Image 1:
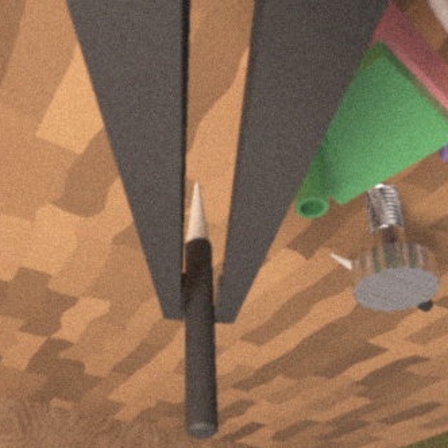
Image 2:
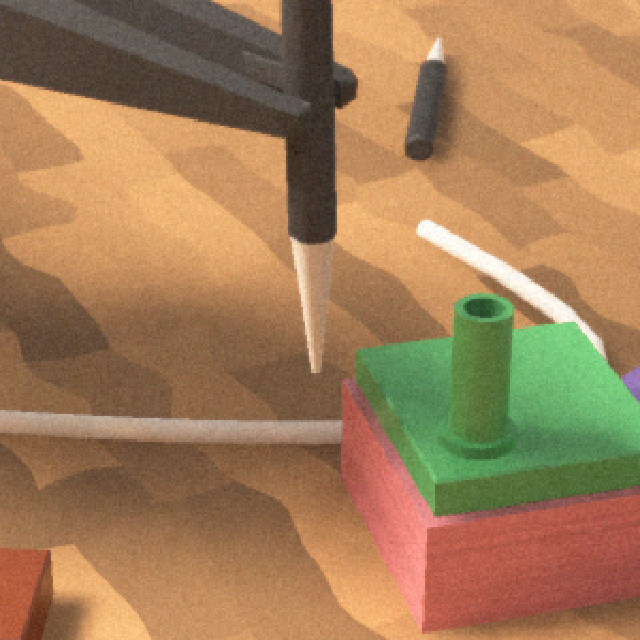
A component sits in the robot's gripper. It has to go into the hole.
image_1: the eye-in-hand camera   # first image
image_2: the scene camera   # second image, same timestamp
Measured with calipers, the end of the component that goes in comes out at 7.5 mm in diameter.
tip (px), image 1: [197, 184]
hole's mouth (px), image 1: [311, 208]
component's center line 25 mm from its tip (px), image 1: [198, 241]
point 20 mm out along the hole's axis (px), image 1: [315, 254]
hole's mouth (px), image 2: [484, 307]
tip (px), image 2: [316, 371]
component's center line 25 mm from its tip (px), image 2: [313, 242]
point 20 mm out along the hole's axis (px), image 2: [489, 213]
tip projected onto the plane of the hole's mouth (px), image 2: [316, 377]
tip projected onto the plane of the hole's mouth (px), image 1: [197, 181]

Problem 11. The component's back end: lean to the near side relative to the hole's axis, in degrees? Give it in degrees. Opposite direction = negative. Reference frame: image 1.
4

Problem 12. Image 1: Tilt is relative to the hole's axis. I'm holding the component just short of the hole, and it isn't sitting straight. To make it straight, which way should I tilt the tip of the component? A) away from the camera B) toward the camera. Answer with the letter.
B

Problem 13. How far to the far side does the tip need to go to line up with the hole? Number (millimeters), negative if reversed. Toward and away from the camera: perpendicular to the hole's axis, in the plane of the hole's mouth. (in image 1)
16

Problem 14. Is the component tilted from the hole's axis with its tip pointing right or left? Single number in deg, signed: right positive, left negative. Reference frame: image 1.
-3

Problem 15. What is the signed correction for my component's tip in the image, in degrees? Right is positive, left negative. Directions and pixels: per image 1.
3°

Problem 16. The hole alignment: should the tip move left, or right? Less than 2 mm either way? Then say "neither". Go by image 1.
right

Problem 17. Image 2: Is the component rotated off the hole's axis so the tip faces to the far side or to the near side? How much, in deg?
4 deg to the near side

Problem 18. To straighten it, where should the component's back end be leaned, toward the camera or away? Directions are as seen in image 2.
It should be leaned toward the camera.

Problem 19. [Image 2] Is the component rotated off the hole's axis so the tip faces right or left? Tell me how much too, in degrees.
2 deg right

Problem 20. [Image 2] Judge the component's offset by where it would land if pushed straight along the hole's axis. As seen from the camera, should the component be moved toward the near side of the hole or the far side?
far

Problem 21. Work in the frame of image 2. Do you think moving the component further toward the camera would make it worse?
Yes
